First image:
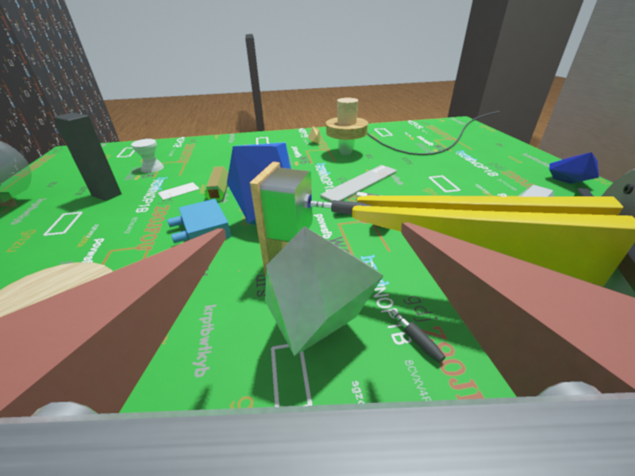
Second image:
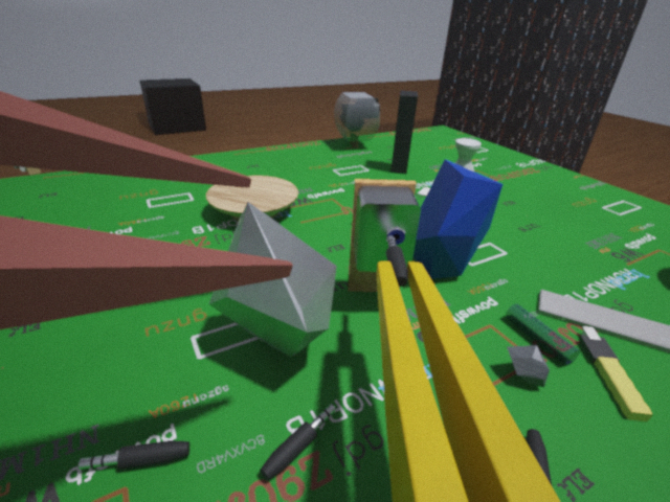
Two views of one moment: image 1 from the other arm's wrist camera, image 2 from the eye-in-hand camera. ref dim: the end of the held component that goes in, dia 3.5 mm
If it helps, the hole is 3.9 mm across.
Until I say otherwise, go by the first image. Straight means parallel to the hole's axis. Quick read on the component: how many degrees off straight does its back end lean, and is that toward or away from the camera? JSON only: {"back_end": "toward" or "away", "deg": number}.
{"back_end": "toward", "deg": 3}
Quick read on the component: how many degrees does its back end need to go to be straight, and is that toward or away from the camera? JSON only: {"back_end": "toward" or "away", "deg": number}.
{"back_end": "away", "deg": 3}
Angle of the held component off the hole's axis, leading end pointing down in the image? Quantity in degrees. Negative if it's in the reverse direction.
2
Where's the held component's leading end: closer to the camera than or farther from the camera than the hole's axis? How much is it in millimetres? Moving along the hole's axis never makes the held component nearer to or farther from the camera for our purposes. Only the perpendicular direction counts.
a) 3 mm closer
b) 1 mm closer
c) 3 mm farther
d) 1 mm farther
a
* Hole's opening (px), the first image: [309, 201]
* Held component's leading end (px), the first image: [310, 203]
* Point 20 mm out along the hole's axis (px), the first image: [340, 205]
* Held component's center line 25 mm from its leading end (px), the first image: [350, 207]
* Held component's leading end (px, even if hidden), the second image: [390, 238]
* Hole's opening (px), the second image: [396, 237]
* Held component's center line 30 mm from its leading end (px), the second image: [398, 271]
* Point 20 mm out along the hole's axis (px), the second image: [403, 259]
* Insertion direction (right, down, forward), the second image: [-0.02, -0.53, 0.84]
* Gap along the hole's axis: 2 mm
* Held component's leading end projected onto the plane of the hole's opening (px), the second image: [390, 236]
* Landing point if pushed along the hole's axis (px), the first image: [308, 203]
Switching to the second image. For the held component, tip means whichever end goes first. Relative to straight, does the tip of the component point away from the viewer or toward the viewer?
away
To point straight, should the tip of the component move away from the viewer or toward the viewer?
toward
